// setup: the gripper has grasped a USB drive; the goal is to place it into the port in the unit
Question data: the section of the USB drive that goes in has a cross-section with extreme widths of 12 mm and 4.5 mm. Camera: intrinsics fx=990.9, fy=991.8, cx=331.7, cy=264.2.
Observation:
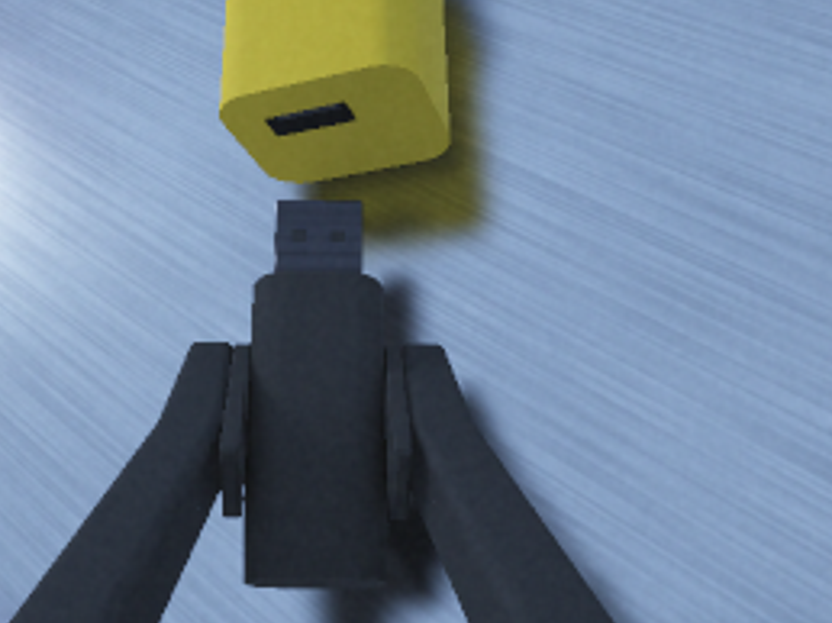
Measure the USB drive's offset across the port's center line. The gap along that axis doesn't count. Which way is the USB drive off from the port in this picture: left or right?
right
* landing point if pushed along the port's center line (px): [319, 132]
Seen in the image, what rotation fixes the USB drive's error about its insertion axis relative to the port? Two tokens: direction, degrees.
anticlockwise 22
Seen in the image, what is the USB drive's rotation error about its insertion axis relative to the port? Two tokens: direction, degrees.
clockwise 22
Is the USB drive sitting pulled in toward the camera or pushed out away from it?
Pushed out away from the camera, 3.3 mm.
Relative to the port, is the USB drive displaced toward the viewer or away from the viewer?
Away from the viewer
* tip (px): [319, 207]
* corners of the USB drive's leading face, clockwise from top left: [275, 198], [362, 199], [361, 215], [276, 214]
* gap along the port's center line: 0.0123 m
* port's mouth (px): [310, 119]
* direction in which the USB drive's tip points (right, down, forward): [0.00, -0.90, 0.43]
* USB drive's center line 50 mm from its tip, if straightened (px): [314, 576]
